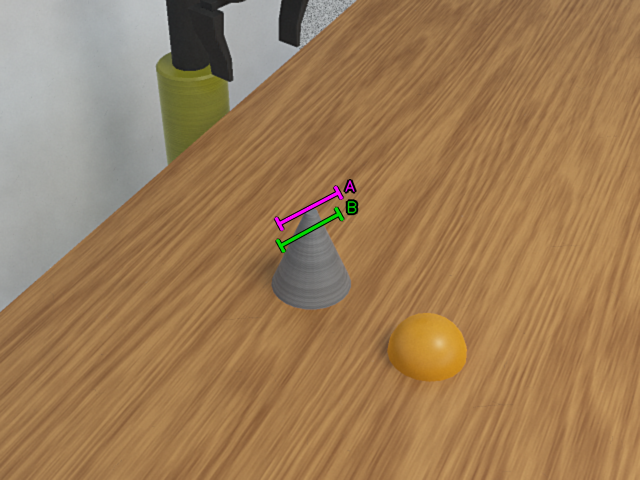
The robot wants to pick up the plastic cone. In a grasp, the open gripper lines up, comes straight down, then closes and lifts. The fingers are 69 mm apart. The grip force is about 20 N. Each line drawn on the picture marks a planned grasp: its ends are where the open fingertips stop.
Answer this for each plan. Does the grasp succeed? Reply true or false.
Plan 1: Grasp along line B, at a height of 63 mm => true
